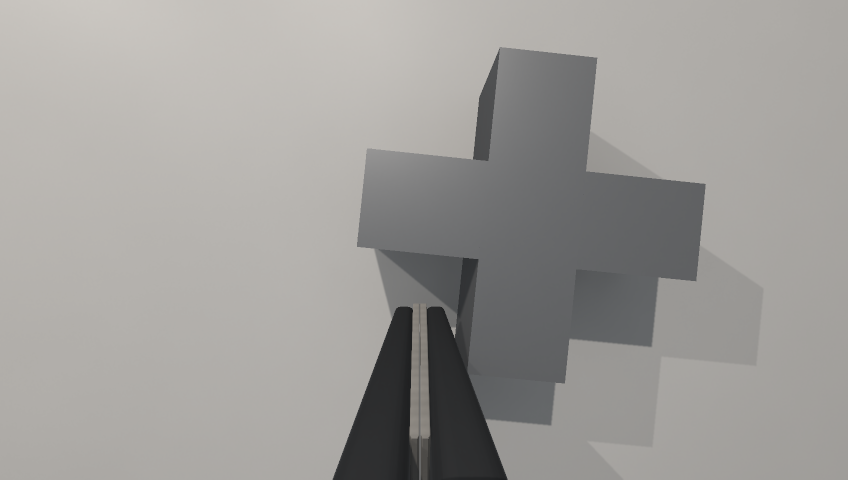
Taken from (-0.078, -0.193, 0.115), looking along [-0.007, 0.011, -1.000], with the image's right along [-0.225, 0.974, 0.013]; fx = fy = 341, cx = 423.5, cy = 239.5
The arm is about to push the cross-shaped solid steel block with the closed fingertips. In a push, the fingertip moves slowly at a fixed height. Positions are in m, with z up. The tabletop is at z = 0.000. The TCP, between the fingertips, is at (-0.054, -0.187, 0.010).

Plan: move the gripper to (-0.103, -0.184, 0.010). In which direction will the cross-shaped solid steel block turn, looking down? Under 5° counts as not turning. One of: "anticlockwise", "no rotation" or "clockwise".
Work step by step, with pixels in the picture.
The push goes from (419, 323) to (466, 169).
In the picture, it goes mostly up.
The center of mass is at (515, 219). Projected to the push's height, it's at (510, 220).
The push's line passes left of the center of mass.
Pushing up, left of the center of mass, turns it clockwise.
Answer: clockwise
